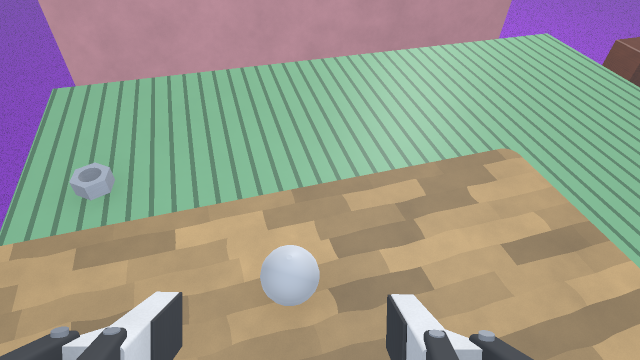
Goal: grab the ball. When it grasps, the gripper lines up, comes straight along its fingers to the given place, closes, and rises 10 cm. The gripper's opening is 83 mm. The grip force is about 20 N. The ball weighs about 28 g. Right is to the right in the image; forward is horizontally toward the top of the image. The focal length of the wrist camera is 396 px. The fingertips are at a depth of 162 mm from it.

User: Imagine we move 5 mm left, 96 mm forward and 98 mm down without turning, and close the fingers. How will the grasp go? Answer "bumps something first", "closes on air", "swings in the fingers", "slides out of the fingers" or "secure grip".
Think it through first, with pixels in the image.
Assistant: Open fingertips: [236, 263] and [346, 264]
Their height above the table: 30 mm
Way in: clear.
The fingers overlap it by 21 mm from their tips.
Width at the pads: 43 mm
Once gripped, the pads press on it head-on.
Weight: about 28 g
Center of mass: [290, 275]
The pads can hold that.
Answer: secure grip

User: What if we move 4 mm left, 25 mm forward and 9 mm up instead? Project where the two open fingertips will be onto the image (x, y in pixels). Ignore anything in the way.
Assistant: [183, 254] and [372, 256]

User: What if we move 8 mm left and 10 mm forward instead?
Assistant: [170, 296] and [365, 298]

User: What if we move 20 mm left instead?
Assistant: [134, 318] and [338, 320]

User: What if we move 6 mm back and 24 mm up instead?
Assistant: [164, 301] and [397, 304]

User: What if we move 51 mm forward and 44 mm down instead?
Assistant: [221, 273] and [365, 275]

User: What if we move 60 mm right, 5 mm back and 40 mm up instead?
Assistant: [336, 274] and [583, 277]

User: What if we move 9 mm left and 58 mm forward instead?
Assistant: [193, 213] and [354, 215]

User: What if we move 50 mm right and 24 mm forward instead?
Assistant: [307, 271] and [489, 273]
